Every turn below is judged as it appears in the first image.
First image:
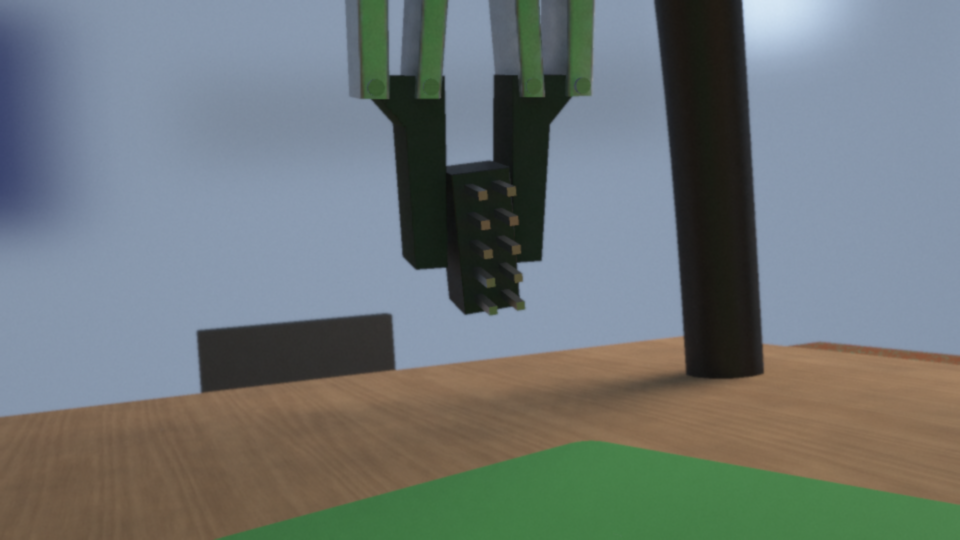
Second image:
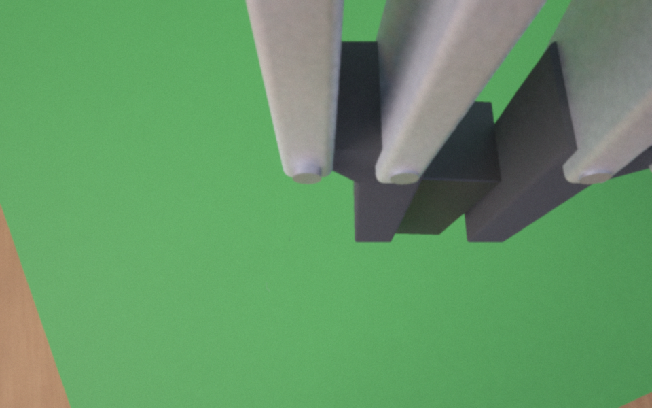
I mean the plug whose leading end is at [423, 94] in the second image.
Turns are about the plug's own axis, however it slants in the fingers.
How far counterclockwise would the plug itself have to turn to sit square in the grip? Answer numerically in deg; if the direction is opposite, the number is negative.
-5
